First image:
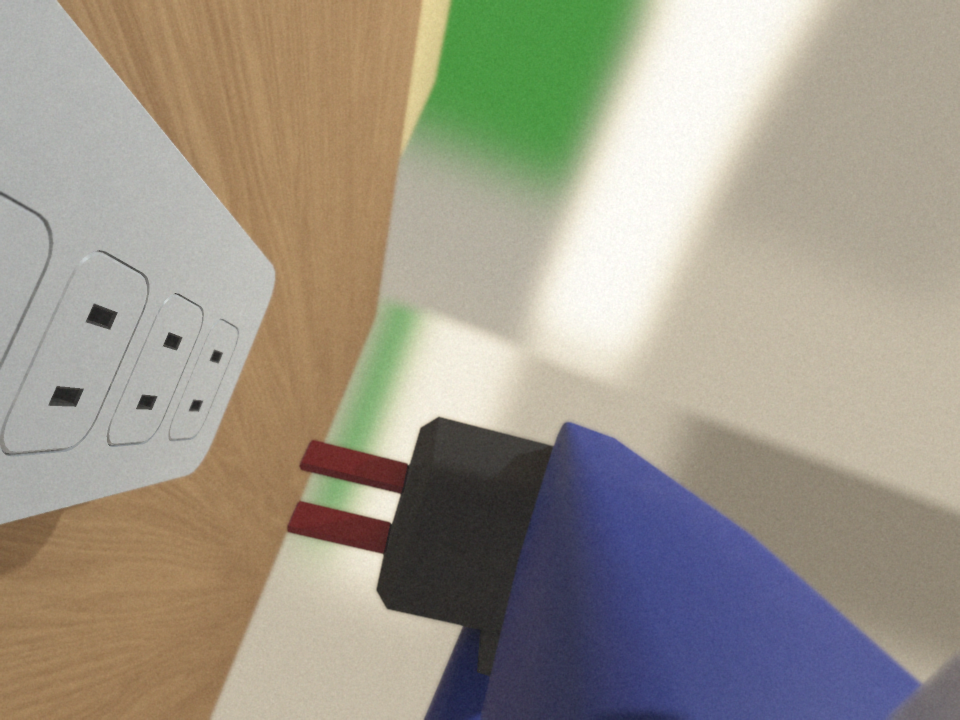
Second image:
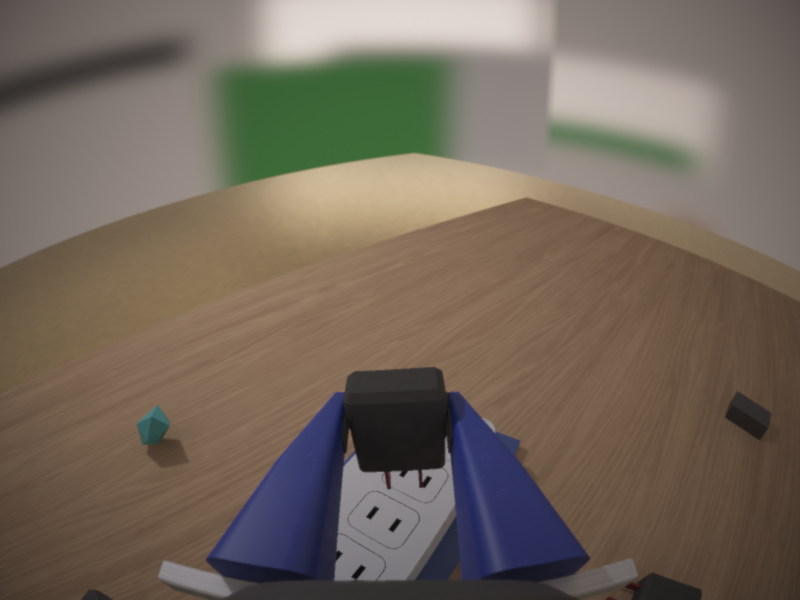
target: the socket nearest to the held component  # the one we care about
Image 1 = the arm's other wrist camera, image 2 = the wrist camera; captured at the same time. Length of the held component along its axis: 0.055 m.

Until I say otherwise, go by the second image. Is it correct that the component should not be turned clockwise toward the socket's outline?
No
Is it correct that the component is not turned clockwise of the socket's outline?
Yes
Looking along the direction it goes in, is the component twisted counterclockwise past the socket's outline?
Yes.
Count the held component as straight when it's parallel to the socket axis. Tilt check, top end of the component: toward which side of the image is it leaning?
Left
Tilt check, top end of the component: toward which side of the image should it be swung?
Right
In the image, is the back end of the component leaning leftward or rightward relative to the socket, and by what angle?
Leftward, 4.0°
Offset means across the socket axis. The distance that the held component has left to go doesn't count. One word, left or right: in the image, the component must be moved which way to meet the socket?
left
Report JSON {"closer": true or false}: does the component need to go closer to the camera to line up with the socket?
{"closer": false}
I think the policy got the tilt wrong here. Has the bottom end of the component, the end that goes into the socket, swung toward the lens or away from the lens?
toward
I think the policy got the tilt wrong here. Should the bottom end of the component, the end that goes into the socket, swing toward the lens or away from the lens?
away
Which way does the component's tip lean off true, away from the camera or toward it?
Toward
